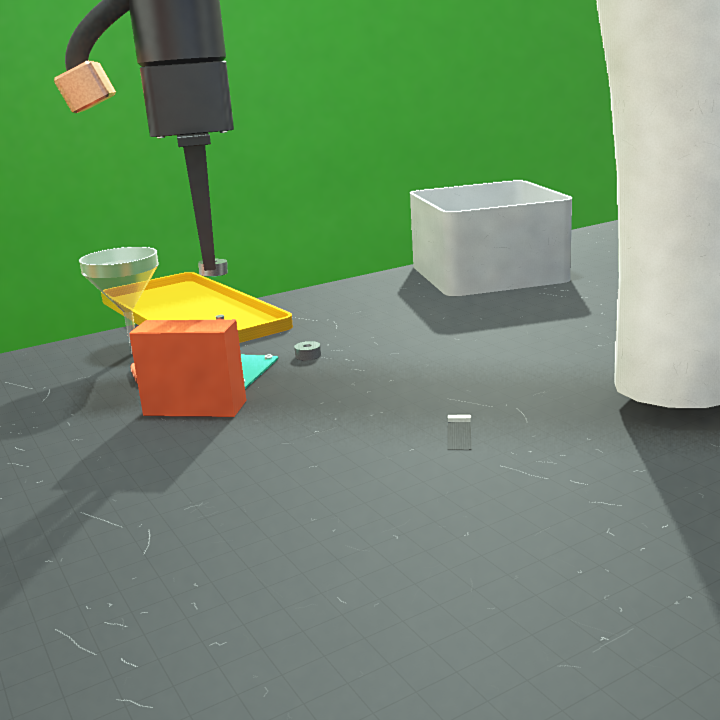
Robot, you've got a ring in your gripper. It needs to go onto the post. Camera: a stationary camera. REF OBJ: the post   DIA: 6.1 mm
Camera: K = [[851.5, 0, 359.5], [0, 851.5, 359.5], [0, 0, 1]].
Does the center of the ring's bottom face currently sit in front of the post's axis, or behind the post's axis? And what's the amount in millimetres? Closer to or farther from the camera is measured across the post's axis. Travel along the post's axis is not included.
Unclear from this view: somewhere between 3.0 mm behind and 14.0 mm behind. A closer look or another angle would help.

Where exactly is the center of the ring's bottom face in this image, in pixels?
(213,273)

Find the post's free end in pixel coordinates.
(219,315)

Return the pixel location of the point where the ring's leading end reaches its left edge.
(199,274)

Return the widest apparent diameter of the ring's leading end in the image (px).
28

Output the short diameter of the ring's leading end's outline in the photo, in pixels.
6

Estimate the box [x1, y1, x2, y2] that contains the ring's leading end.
[199, 270, 227, 276]

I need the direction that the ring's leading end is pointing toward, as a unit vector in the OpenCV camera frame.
[0.02, 0.95, 0.31]

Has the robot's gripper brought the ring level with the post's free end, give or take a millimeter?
No

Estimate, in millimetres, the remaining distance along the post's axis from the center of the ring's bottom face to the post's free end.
29.5 mm

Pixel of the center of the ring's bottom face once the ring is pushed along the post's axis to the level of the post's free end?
(218,314)

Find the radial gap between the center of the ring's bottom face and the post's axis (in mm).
5.1
